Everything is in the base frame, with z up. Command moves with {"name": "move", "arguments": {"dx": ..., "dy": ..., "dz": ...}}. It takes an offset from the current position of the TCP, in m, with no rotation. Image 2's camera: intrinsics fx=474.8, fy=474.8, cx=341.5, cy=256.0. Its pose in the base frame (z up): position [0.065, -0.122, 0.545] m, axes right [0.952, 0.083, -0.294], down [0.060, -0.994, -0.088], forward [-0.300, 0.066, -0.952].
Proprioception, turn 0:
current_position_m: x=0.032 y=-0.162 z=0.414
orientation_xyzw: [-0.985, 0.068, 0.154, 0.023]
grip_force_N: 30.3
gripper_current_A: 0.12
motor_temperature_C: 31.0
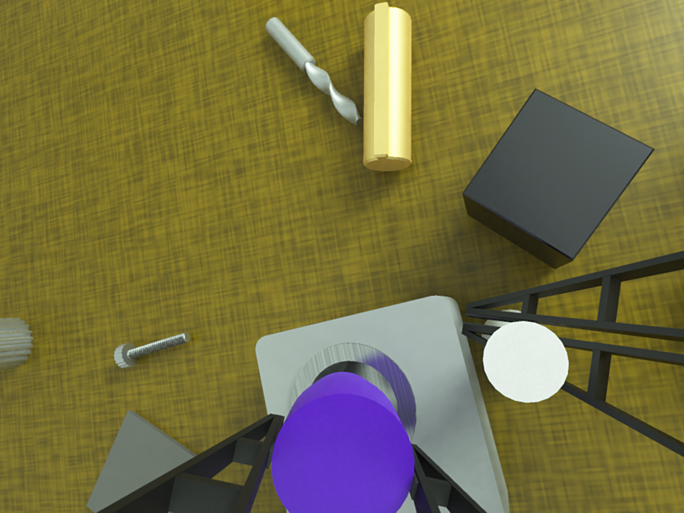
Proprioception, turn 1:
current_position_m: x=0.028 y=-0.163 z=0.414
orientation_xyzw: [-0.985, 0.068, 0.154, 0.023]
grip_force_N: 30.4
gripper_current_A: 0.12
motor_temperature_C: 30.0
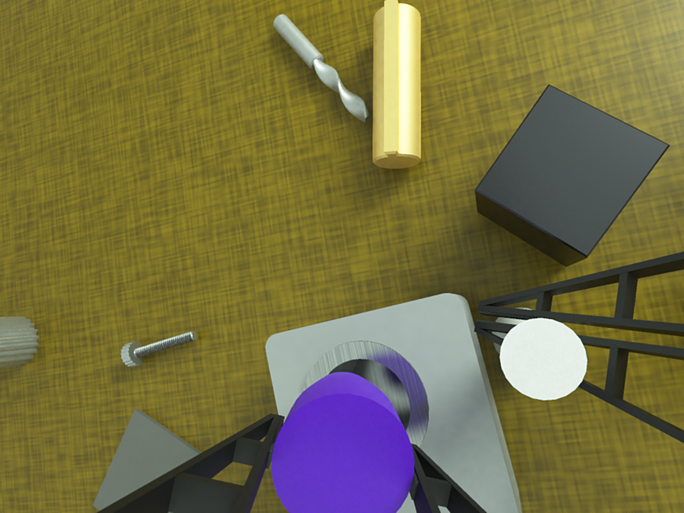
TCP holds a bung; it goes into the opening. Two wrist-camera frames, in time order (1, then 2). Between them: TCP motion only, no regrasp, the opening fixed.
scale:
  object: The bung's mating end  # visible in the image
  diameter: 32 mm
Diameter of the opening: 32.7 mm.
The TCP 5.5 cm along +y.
{"name": "move", "arguments": {"dx": 0.000, "dy": 0.055, "dz": 0.000}}
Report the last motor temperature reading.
30.0 C
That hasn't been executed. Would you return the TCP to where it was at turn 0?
{"name": "move", "arguments": {"dx": 0.004, "dy": 0.001, "dz": 0.000}}
